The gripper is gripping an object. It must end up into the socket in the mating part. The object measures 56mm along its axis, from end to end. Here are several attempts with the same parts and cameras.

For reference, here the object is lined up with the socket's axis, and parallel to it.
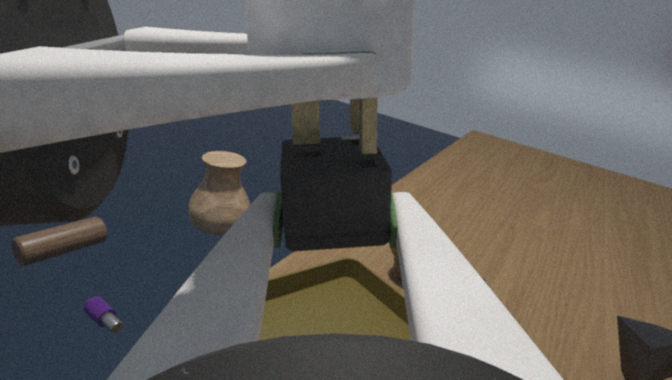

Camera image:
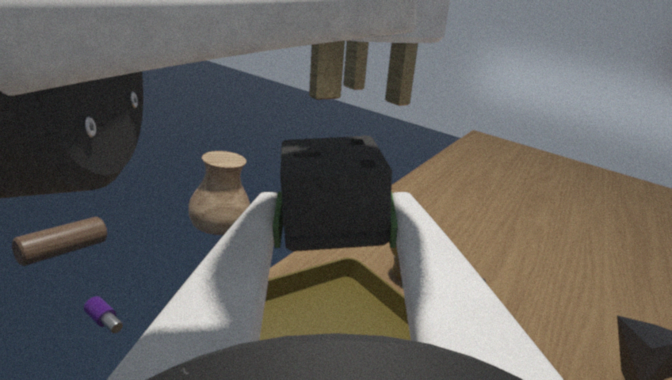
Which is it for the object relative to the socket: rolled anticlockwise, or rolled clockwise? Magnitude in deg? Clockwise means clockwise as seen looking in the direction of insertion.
26° anticlockwise
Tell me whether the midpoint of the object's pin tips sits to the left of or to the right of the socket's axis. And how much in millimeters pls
5.0 mm right
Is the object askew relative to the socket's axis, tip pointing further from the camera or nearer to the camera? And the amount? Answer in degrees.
0°
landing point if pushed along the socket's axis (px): (348, 155)

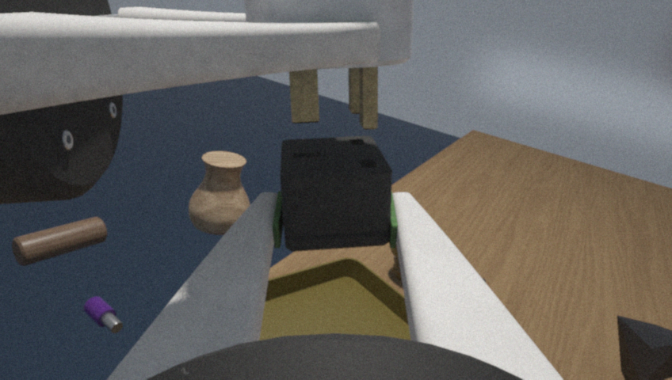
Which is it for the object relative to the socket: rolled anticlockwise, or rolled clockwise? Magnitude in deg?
1° anticlockwise
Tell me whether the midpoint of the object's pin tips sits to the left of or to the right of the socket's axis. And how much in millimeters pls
0.0 mm
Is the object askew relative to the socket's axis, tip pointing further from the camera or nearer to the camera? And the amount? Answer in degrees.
2° nearer
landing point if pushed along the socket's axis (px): (331, 153)
